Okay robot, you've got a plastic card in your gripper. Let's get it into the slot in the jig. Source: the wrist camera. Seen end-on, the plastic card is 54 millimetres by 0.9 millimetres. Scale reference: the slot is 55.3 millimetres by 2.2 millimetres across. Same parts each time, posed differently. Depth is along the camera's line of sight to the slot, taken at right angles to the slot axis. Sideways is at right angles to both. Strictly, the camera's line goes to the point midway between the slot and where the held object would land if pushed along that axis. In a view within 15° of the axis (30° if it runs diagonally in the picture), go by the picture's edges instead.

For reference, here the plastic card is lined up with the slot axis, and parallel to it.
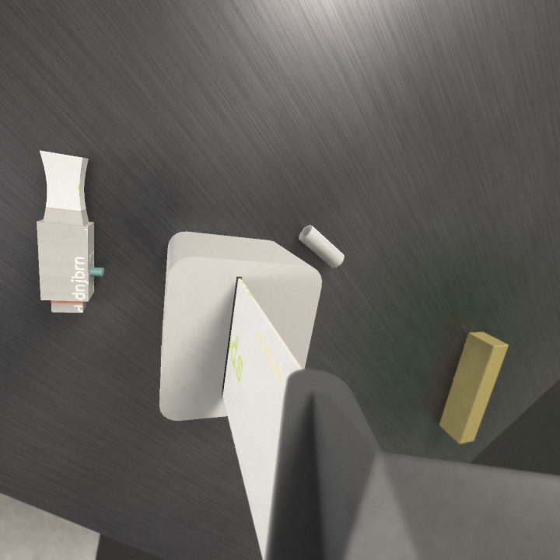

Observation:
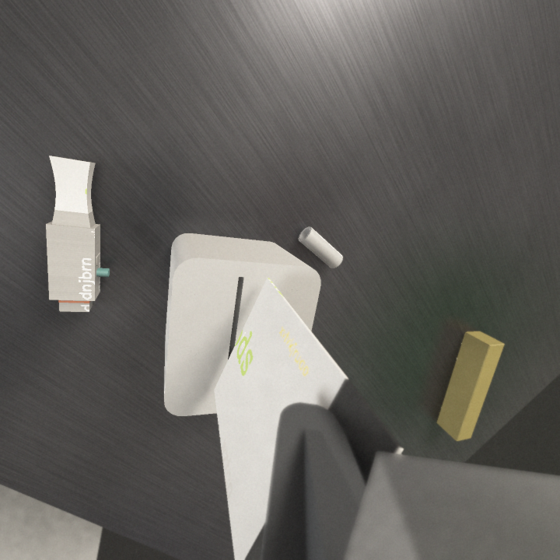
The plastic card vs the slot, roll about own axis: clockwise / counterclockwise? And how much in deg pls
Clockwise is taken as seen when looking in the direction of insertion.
clockwise, 16.8 degrees
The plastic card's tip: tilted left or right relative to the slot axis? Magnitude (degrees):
right, 2.8 degrees
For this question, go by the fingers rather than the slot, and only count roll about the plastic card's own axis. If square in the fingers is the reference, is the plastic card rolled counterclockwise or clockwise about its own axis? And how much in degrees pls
clockwise, 16.8 degrees
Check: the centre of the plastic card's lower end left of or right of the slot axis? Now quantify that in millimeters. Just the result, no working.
right, 3.3 mm
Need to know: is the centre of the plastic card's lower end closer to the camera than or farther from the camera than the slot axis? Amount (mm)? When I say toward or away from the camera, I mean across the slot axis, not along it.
closer, 2.4 mm

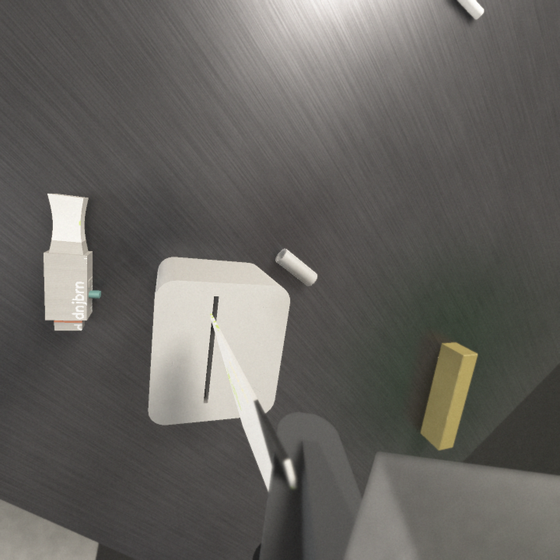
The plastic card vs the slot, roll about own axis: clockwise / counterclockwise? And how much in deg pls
counterclockwise, 20.1 degrees
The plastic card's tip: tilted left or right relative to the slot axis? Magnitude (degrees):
left, 1.9 degrees
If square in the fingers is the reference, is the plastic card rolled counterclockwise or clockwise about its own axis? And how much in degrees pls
counterclockwise, 20.2 degrees
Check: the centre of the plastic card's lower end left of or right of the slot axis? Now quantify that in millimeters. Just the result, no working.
right, 4.5 mm
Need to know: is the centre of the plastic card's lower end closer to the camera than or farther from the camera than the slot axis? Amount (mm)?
farther, 1.3 mm

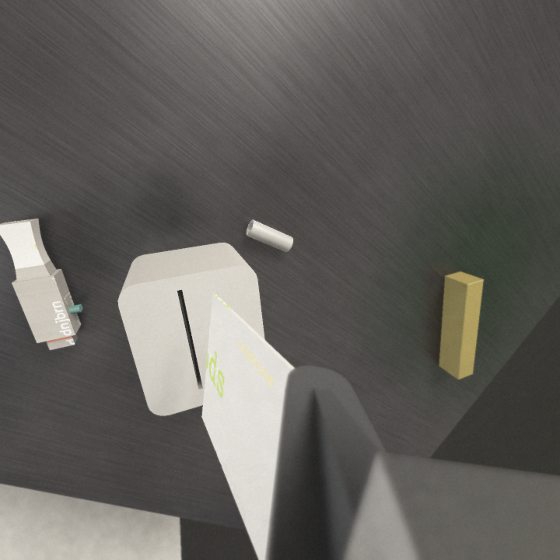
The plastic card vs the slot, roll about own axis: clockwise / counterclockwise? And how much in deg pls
clockwise, 14.9 degrees
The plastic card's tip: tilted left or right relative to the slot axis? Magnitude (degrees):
left, 8.5 degrees
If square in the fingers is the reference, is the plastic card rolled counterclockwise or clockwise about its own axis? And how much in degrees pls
clockwise, 0.4 degrees
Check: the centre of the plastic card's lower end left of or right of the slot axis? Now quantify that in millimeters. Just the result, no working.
right, 6.1 mm
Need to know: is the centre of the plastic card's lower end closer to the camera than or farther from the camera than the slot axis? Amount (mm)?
closer, 6.8 mm

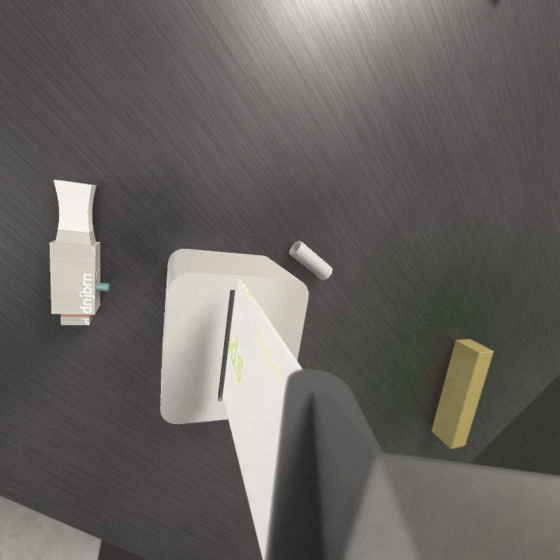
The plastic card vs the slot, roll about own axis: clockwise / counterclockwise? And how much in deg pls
0.0 degrees
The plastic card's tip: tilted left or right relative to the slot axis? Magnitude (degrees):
right, 0.9 degrees
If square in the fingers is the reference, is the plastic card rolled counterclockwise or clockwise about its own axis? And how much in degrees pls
0.0 degrees
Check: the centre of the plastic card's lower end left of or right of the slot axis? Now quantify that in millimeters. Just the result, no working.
right, 3.2 mm
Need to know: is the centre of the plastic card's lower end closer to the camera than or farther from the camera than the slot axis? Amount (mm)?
closer, 8.6 mm

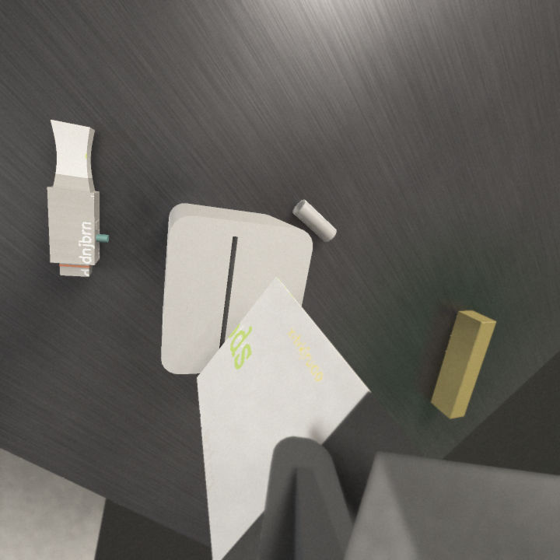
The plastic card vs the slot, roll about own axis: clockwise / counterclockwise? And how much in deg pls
clockwise, 29.3 degrees
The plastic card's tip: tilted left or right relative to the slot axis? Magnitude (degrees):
right, 2.5 degrees
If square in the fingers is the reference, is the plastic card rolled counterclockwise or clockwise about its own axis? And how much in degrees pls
clockwise, 29.4 degrees
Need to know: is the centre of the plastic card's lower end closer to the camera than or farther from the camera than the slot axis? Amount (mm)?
farther, 7.4 mm

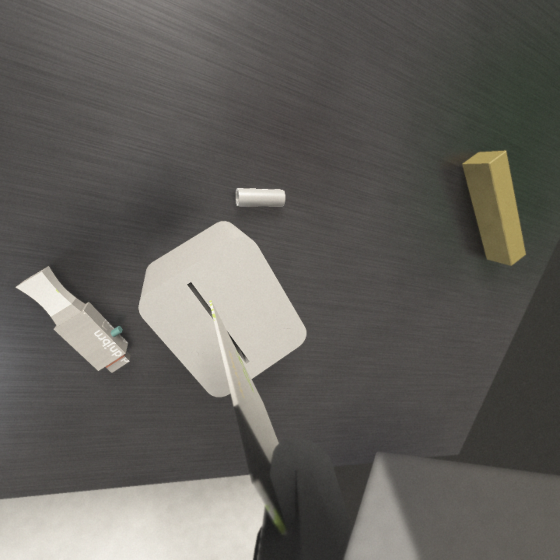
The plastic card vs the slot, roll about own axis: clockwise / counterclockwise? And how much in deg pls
clockwise, 7.9 degrees
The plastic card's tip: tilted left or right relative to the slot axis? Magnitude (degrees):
right, 1.2 degrees
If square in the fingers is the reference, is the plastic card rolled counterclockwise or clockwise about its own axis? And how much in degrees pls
counterclockwise, 30.4 degrees
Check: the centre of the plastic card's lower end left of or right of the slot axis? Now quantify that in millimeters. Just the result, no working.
right, 2.7 mm

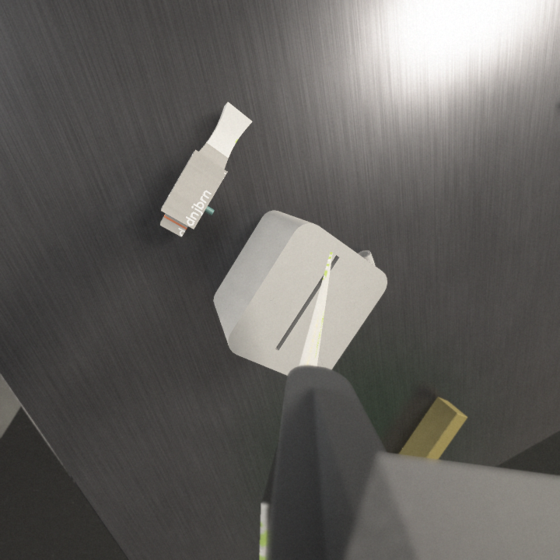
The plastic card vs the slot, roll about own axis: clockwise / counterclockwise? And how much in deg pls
counterclockwise, 32.0 degrees
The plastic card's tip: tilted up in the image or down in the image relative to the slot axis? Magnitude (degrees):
up, 29.4 degrees
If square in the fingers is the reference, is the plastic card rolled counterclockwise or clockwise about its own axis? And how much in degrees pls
counterclockwise, 3.6 degrees
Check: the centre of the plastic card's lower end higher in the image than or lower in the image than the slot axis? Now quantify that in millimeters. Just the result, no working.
higher, 2.0 mm
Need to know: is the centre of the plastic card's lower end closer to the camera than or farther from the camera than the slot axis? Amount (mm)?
closer, 8.2 mm
